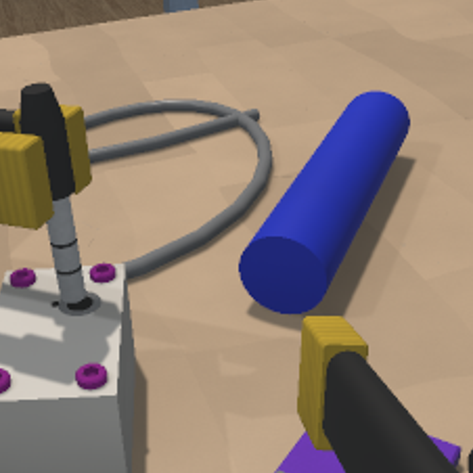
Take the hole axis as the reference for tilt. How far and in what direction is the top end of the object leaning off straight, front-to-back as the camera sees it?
2° toward the camera

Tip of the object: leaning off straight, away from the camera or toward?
Away

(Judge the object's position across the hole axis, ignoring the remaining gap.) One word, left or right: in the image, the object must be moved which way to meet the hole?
right

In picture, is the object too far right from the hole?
No

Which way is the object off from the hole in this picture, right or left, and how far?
Left, 1.3 mm
